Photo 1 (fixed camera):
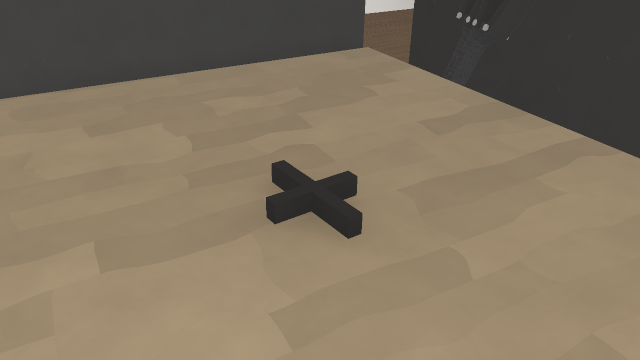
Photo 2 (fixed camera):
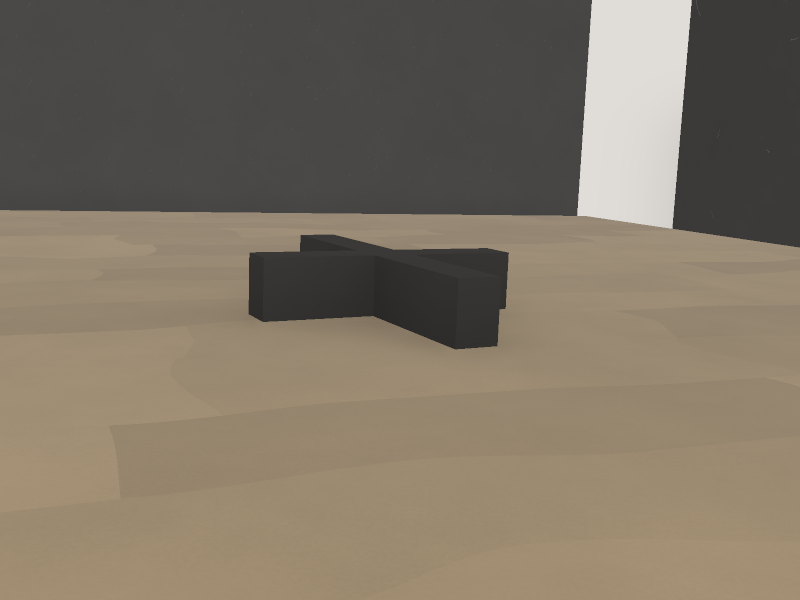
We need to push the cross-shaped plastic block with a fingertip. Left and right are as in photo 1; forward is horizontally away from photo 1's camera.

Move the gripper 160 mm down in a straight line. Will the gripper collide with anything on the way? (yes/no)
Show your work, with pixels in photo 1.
Path of the gripper's tip: (453, 80) to (430, 253)
Height above the table: 151 mm to -9 mm
After 150 mm, a finger hits the table at (437, 245).
Answer: yes
